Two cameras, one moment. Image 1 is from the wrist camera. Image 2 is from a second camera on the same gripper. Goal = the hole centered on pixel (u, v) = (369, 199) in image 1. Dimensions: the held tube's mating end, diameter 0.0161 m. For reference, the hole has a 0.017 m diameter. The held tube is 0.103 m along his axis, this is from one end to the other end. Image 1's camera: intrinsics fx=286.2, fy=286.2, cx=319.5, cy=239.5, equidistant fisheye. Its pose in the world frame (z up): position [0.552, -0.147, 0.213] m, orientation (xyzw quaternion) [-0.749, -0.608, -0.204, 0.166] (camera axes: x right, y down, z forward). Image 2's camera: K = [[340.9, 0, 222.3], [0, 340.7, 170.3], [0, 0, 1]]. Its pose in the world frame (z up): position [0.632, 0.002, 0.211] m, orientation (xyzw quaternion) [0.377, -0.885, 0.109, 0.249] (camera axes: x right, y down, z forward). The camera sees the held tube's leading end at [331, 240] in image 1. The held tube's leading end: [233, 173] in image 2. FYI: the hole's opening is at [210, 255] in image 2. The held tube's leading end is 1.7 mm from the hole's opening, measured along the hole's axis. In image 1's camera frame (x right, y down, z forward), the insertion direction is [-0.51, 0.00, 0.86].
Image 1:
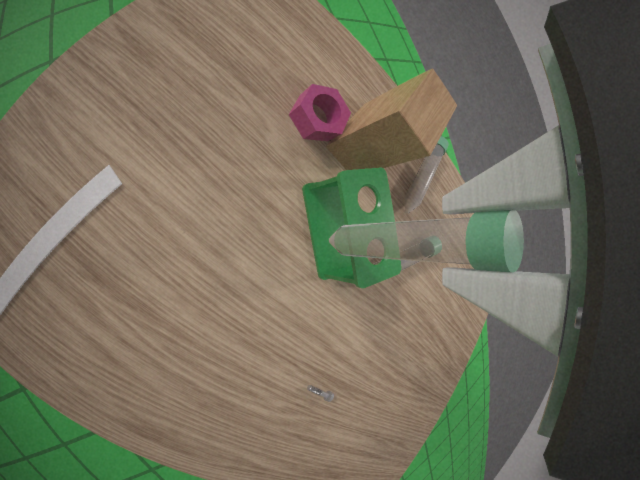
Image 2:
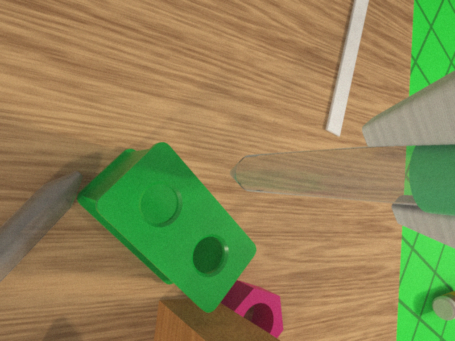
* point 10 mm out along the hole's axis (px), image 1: [380, 197]

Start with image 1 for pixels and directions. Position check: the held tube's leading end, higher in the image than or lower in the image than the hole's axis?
lower

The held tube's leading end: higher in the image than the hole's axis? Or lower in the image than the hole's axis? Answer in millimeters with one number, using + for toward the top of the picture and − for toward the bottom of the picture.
-22.2
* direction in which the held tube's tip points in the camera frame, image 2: [-0.52, 0.00, 0.86]
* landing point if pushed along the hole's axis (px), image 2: [231, 173]

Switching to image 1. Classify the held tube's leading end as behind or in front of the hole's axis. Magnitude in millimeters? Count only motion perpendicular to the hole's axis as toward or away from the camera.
in front, 32.7 mm

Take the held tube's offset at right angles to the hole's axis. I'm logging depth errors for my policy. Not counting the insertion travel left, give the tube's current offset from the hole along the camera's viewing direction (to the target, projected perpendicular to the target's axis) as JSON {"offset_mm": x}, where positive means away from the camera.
{"offset_mm": -32.7}
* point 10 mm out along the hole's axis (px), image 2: [222, 260]
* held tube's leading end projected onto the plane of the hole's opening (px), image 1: [330, 240]
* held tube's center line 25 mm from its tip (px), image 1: [359, 240]

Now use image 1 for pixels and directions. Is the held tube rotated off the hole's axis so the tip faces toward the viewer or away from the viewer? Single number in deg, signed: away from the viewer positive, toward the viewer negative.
0
